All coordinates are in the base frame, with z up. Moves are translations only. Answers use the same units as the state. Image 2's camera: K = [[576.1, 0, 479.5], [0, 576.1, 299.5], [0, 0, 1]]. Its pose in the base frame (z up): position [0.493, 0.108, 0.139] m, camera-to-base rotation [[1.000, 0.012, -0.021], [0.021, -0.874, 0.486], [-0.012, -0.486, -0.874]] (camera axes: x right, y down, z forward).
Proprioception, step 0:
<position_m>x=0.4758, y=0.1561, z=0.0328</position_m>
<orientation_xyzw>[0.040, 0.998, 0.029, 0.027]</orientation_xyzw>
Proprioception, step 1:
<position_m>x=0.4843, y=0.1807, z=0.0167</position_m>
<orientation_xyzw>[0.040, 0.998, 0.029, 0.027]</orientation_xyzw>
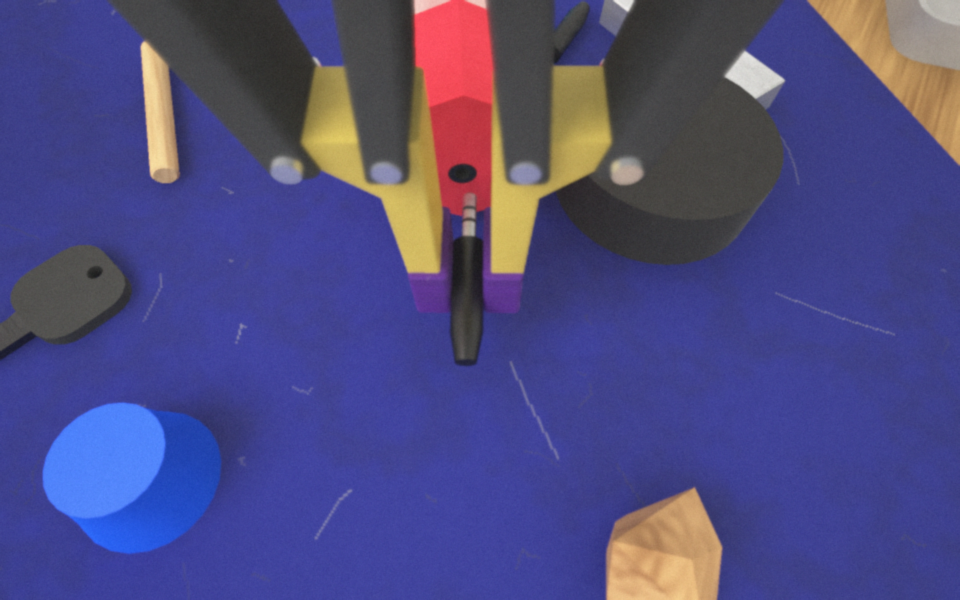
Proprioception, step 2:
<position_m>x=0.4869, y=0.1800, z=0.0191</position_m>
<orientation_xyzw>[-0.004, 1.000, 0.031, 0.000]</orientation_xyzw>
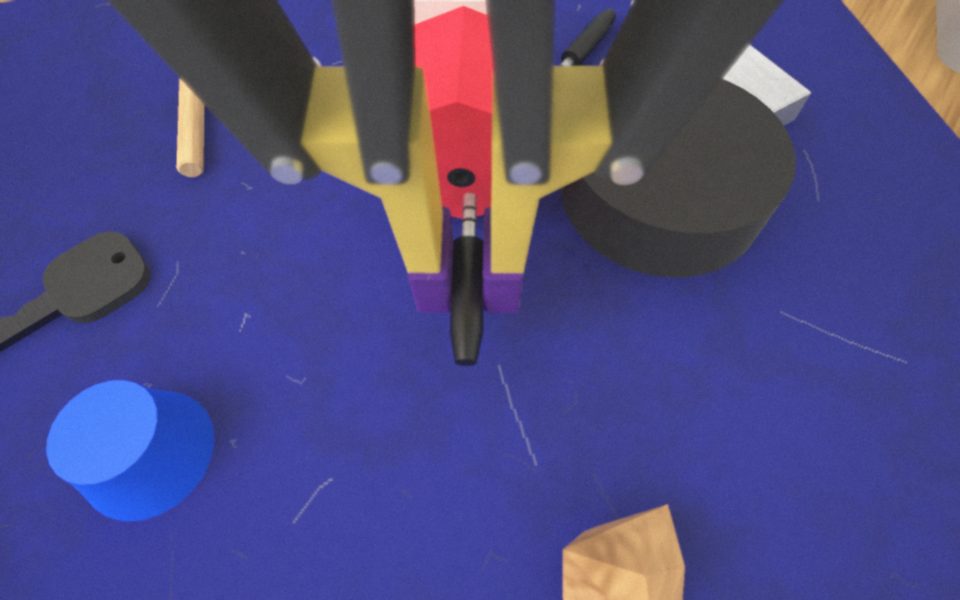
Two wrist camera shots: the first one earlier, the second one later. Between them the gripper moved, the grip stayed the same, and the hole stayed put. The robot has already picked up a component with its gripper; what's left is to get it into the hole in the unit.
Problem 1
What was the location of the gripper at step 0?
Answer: x=0.4758, y=0.1561, z=0.0328
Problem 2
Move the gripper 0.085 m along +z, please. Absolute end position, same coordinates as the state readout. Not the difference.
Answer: x=0.4869, y=0.1800, z=0.1041
